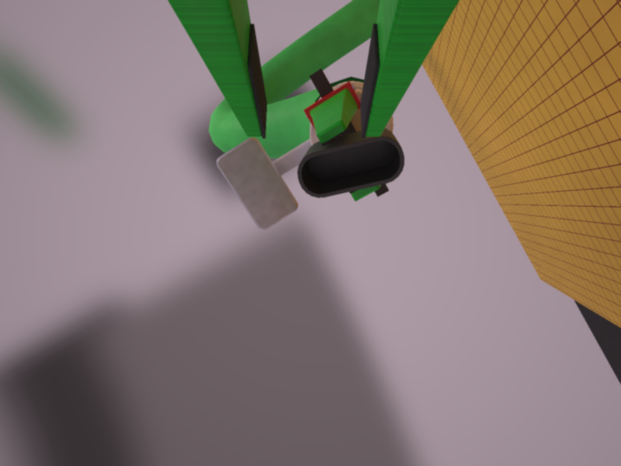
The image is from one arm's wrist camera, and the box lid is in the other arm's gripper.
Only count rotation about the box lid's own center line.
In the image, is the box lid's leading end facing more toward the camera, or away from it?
Toward
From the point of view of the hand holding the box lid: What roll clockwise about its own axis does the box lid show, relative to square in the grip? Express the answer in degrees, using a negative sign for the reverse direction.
-17
